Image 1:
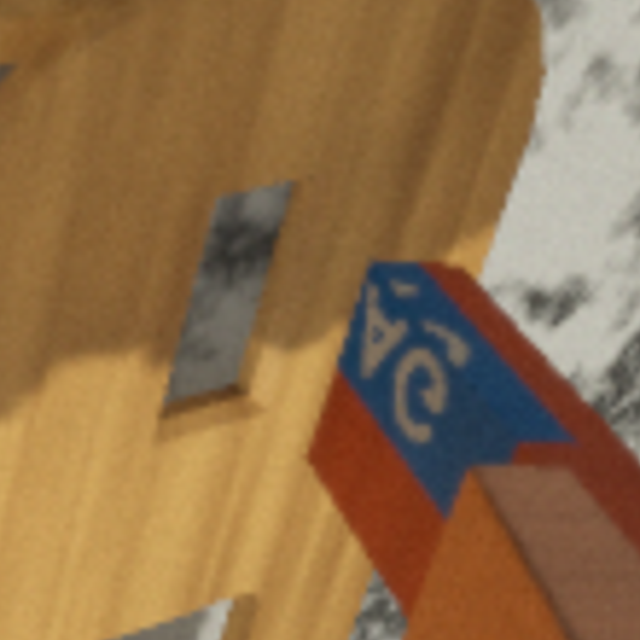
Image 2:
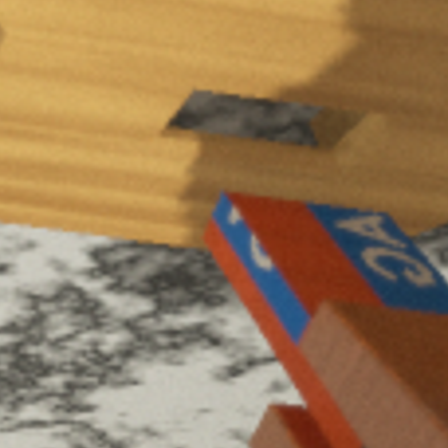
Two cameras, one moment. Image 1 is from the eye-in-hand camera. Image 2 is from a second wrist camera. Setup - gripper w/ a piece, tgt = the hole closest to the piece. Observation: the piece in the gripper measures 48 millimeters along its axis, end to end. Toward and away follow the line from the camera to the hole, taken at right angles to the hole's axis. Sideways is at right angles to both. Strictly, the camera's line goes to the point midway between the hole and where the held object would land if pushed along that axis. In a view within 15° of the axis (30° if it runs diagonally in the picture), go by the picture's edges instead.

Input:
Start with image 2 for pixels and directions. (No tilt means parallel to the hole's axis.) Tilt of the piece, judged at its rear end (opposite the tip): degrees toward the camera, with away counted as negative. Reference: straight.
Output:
16.9°
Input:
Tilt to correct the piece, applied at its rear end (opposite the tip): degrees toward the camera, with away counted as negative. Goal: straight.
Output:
-16.9°
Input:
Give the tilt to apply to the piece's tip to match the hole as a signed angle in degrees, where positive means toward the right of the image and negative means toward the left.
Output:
+13.1°
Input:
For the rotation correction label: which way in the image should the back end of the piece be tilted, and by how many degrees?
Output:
Left, 13.1°
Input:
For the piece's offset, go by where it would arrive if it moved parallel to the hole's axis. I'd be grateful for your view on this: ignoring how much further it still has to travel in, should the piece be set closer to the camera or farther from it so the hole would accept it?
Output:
closer
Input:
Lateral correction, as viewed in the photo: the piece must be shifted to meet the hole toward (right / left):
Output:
Right
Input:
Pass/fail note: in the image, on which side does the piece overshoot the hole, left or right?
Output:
Left
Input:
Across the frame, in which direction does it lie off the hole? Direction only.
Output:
left
